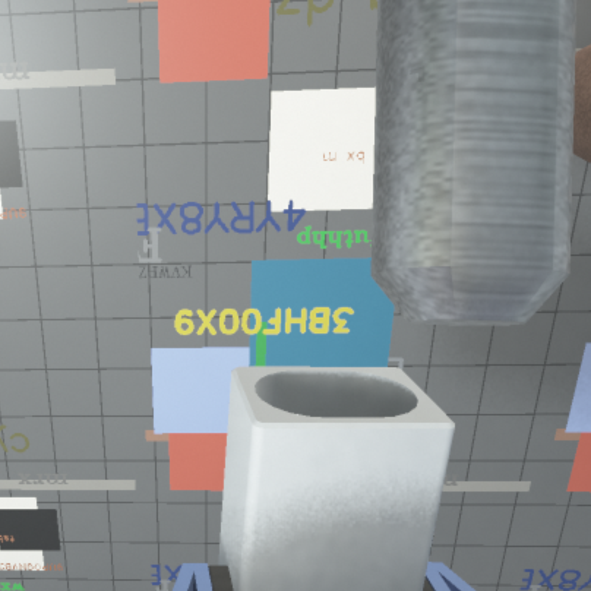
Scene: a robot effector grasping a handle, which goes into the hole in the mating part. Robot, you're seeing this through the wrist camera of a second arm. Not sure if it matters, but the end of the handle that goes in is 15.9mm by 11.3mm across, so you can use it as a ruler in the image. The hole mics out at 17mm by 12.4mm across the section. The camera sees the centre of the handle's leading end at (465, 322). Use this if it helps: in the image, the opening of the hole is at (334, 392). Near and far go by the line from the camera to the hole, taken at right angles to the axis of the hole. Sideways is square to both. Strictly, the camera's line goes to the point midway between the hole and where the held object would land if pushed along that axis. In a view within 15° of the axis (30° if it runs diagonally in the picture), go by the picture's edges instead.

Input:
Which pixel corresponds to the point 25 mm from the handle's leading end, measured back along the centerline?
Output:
(472, 32)
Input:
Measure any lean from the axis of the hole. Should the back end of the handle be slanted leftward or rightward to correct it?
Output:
It should be slanted rightward.
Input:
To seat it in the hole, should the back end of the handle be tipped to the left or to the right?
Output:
right
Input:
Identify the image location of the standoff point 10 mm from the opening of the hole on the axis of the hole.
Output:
(346, 302)
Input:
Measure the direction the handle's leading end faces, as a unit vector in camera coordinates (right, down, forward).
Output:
[-0.03, 1.00, 0.00]
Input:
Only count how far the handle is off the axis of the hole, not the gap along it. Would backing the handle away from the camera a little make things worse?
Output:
No
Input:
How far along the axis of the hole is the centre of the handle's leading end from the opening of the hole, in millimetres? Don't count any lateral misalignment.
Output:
11.6 mm
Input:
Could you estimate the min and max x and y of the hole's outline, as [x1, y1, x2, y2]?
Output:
[254, 370, 417, 417]
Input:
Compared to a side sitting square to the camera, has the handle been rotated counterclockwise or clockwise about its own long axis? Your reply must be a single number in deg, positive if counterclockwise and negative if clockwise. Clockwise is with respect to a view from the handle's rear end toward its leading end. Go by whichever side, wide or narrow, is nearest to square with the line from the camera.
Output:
28
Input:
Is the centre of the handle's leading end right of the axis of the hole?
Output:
yes
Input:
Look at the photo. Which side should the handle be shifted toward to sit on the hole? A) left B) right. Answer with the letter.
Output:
A
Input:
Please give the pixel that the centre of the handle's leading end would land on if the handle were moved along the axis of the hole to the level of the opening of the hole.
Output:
(442, 442)
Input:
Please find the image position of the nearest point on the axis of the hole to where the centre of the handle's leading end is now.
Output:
(348, 286)
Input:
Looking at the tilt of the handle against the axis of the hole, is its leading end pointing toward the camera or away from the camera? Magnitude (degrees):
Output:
toward, 21°
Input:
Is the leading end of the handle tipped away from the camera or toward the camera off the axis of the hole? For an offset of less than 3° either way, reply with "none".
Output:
toward
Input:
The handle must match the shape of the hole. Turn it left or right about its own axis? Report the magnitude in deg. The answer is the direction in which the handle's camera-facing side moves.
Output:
left, 1°
